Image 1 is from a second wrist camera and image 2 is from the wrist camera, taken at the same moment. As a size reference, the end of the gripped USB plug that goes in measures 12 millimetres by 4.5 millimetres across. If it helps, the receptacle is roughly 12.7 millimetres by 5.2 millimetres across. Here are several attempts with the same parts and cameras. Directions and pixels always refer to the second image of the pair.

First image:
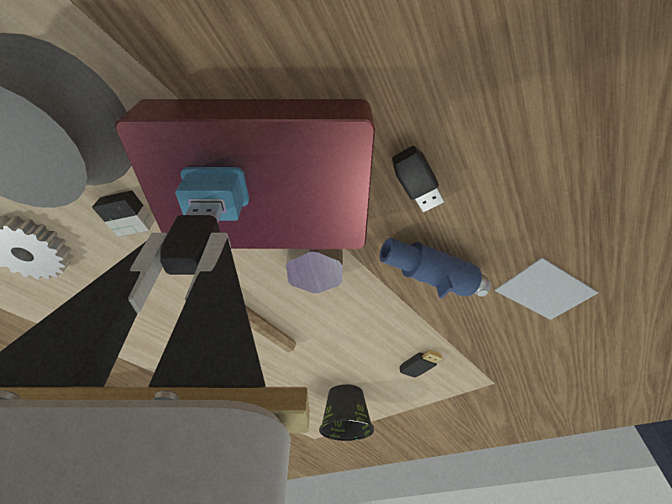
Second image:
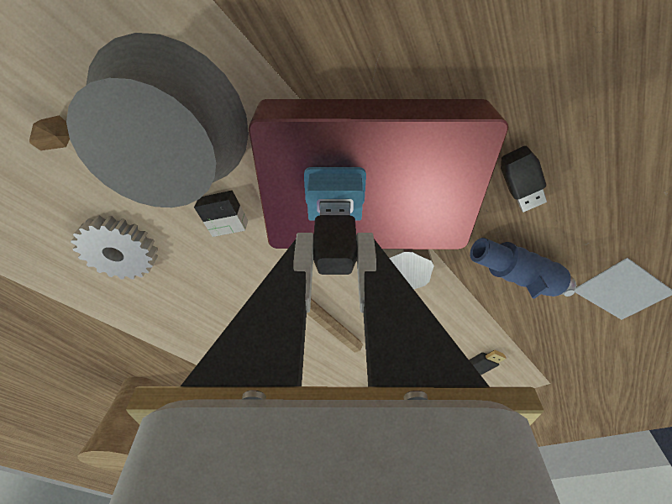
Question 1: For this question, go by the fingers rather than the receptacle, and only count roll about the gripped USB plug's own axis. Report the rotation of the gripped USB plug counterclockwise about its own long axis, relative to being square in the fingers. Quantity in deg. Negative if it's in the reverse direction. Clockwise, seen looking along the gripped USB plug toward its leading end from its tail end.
0
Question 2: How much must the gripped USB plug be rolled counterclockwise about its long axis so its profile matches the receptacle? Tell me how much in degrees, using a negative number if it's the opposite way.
0
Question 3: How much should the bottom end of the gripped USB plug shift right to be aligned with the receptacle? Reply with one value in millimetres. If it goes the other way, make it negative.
0
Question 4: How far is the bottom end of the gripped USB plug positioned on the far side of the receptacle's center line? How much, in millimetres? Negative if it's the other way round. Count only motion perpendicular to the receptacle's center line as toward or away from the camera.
0
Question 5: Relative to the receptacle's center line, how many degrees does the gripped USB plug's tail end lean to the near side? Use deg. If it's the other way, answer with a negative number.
0

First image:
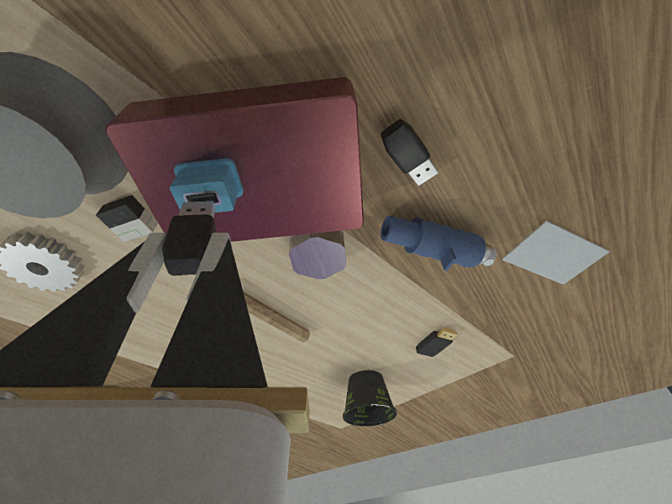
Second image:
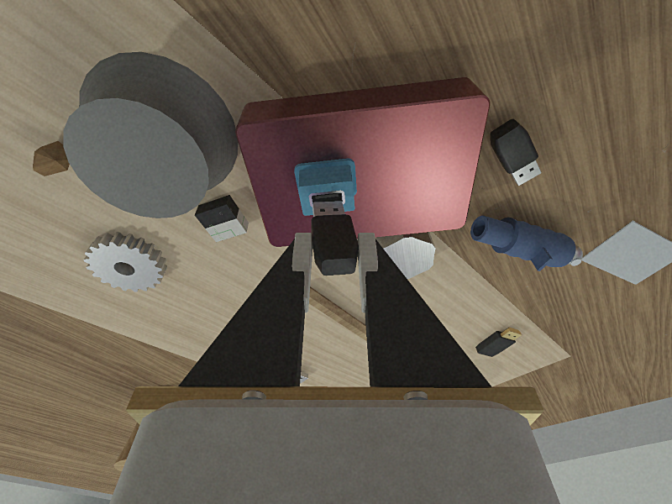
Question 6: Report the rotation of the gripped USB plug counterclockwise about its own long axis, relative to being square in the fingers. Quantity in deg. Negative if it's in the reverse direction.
-3
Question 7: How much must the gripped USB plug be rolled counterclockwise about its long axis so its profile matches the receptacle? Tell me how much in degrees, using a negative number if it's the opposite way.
8
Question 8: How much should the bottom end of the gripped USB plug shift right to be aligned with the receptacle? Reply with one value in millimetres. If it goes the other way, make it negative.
0
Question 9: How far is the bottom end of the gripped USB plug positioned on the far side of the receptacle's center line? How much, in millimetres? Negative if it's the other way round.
0
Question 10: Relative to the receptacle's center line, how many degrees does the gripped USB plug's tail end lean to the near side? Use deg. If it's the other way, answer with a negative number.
-1

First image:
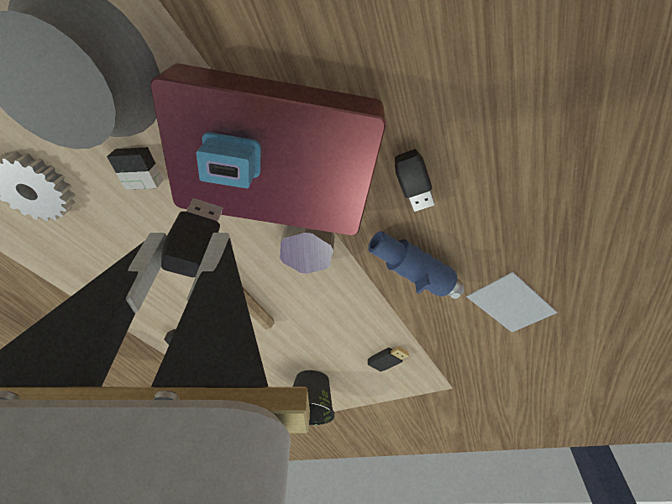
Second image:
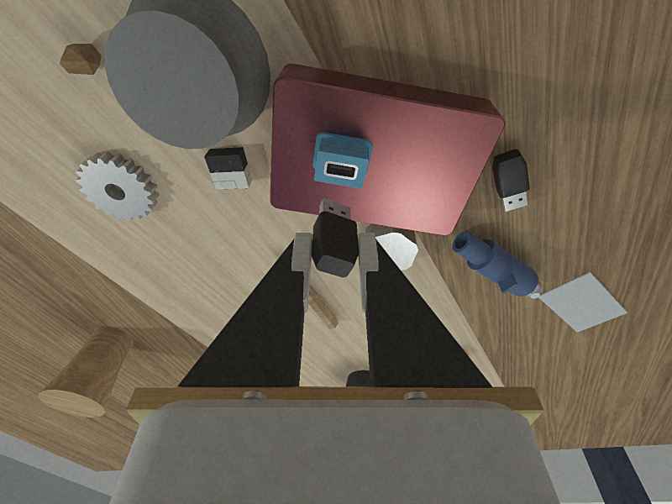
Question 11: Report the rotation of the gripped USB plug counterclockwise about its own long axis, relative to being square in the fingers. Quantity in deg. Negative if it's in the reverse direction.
-23
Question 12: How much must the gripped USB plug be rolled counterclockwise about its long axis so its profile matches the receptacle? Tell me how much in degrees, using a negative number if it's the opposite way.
15
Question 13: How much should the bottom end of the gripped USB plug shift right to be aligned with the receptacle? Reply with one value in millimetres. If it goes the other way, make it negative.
1
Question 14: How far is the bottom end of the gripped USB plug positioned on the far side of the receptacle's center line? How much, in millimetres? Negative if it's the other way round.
5
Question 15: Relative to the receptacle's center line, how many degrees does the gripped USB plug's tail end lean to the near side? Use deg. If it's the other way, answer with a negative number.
-1

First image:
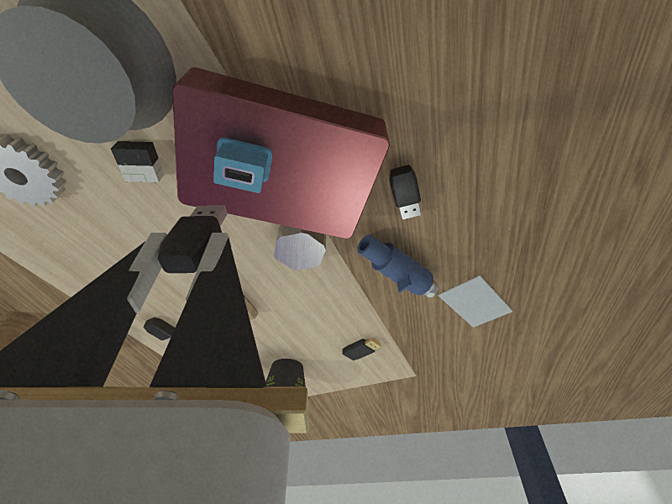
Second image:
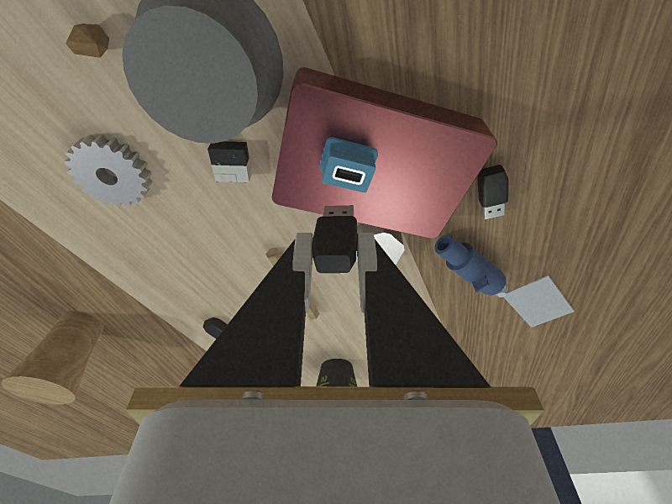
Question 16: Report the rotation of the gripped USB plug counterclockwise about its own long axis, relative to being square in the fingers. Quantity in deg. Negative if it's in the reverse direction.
4
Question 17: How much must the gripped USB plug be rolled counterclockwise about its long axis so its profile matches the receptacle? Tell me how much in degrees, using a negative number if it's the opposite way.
-20
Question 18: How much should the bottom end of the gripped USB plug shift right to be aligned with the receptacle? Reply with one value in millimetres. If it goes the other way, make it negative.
4
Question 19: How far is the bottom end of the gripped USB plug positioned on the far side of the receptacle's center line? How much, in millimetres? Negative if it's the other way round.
-1
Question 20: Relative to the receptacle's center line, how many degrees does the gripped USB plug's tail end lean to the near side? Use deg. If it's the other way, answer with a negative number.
5

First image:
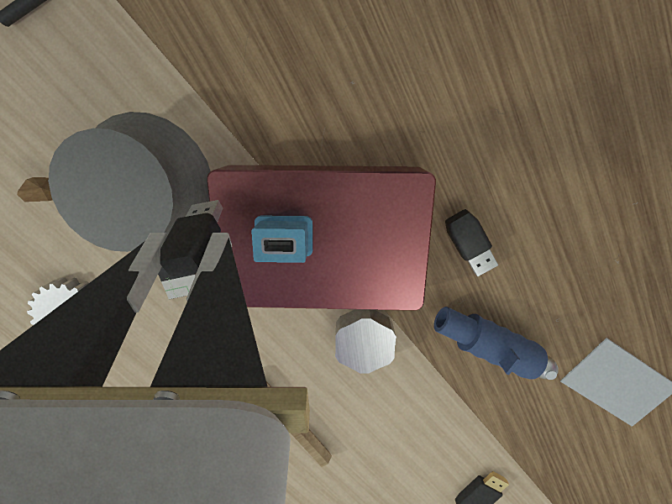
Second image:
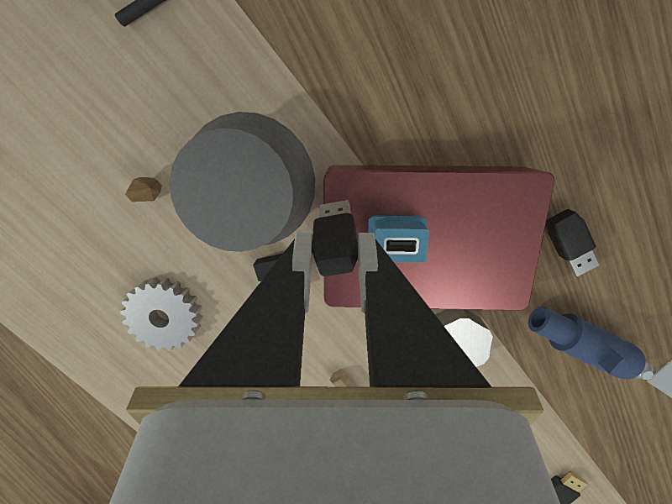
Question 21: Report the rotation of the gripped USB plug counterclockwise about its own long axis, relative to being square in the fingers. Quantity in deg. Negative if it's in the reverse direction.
12
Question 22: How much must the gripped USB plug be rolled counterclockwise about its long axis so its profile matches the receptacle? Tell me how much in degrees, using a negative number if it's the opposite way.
-12
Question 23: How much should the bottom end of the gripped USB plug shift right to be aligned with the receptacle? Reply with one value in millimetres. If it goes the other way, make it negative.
23
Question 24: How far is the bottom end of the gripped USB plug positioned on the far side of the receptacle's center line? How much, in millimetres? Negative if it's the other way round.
-24
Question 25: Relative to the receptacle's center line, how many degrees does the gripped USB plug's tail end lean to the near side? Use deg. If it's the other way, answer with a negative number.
-23

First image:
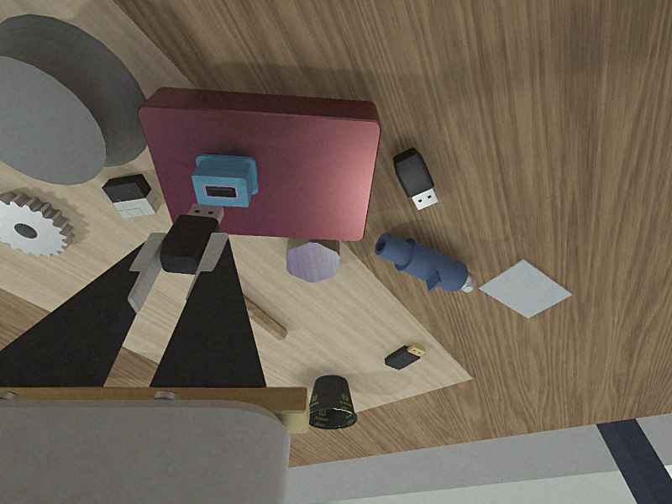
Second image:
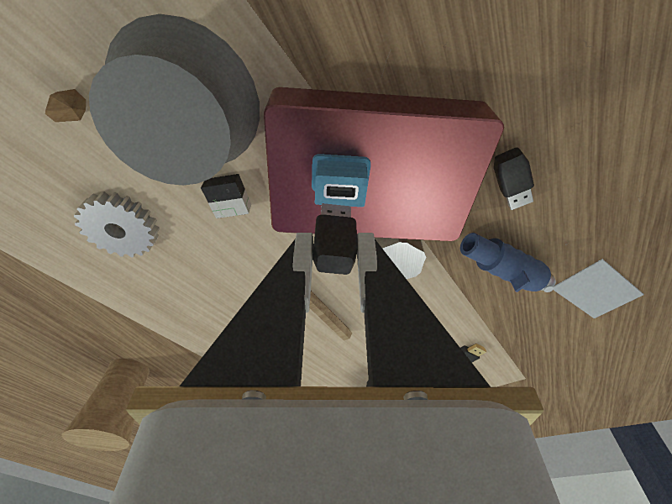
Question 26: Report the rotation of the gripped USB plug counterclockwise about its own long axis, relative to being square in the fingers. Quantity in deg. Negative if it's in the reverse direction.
-6
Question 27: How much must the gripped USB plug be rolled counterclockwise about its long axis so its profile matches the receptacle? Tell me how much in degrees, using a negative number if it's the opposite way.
2
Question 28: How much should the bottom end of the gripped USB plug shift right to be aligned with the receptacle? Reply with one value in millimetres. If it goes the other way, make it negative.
2
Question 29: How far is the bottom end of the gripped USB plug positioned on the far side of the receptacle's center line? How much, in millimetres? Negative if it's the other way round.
0
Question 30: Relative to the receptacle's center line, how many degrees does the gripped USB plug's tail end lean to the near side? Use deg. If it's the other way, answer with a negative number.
3
